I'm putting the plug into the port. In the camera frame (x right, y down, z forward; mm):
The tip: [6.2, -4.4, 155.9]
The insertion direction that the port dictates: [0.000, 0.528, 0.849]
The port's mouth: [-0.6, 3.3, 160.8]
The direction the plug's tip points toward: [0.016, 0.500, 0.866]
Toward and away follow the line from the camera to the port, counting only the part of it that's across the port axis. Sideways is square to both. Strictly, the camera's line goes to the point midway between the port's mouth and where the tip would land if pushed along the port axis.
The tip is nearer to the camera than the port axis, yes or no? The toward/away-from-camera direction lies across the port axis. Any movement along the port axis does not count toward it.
no
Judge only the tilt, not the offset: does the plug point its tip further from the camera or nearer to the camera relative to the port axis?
further
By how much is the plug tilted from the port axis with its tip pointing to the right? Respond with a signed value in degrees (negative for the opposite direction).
1
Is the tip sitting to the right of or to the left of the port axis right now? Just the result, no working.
right
